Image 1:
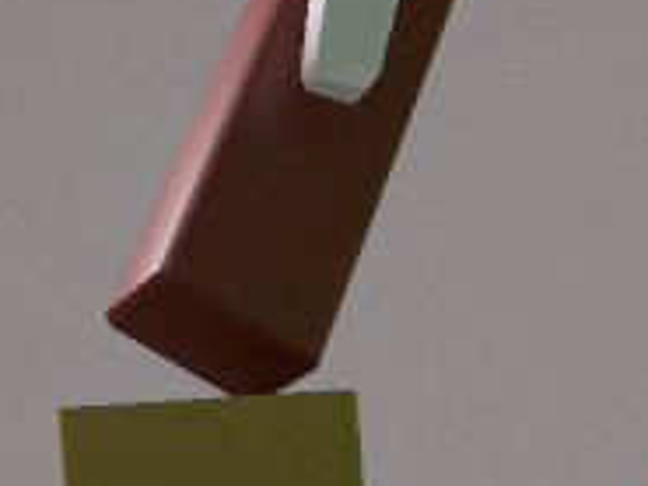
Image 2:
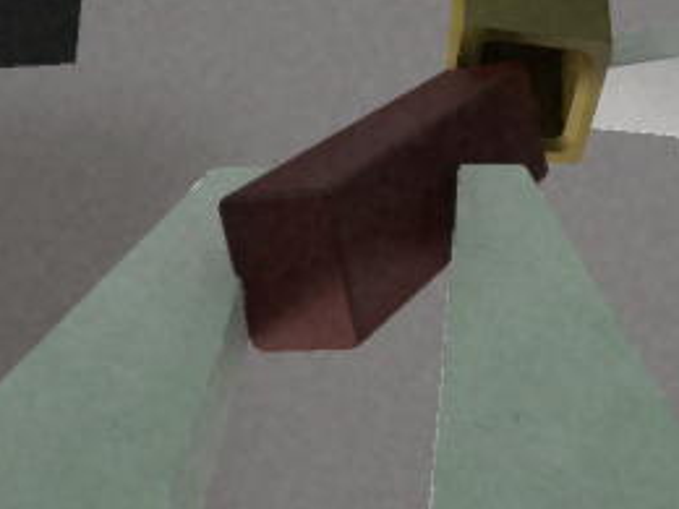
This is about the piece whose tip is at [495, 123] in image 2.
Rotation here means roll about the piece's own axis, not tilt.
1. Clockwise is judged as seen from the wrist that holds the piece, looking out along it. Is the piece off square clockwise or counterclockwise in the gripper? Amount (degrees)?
counterclockwise, 11.4°
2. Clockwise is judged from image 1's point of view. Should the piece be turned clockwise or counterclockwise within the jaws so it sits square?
counterclockwise
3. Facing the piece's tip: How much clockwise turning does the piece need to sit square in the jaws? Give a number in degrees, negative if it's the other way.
-11.4
